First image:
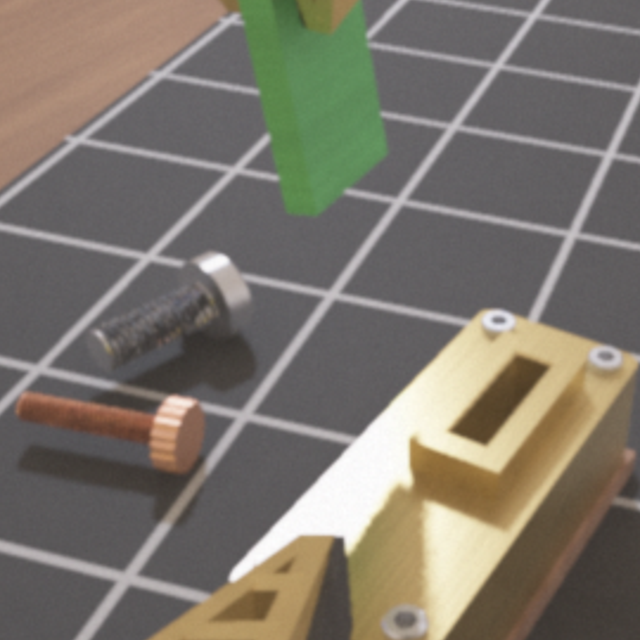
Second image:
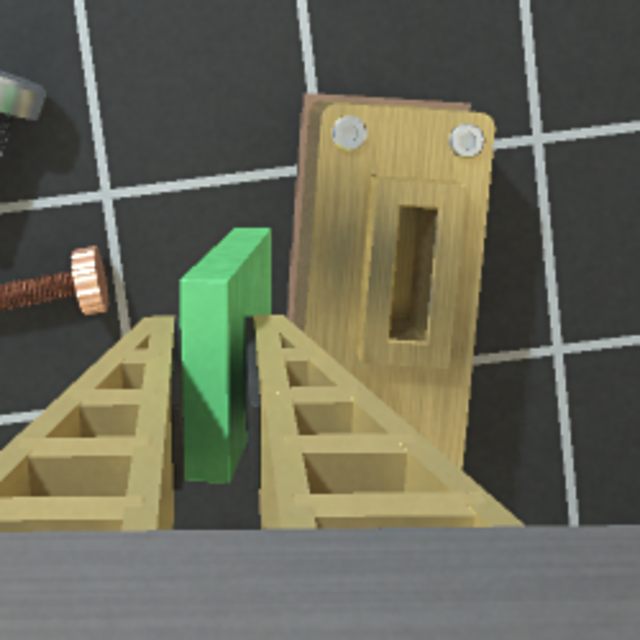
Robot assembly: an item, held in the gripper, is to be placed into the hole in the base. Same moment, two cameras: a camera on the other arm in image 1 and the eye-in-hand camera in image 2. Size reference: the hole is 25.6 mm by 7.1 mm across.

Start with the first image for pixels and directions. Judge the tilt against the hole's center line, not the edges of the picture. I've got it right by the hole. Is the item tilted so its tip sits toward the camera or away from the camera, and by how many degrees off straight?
Tip toward the camera, 5°

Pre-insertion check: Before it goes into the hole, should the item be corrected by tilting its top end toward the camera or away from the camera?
Its top end should be tilted 5° toward the camera.

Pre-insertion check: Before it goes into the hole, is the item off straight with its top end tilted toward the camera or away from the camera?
Its top end is tilted 5° away from the camera.

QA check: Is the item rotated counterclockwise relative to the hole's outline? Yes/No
Yes

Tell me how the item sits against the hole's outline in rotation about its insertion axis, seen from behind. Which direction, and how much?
Counterclockwise, 4 degrees

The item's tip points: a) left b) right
b

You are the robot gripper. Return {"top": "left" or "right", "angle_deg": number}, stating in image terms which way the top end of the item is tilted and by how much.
{"top": "left", "angle_deg": 9}

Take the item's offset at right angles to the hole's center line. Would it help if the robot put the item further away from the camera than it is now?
No

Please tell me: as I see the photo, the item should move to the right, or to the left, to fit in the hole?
To the right

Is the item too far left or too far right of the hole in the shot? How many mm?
Left, 27.7 mm

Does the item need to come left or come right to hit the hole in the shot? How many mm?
Right, 27.7 mm
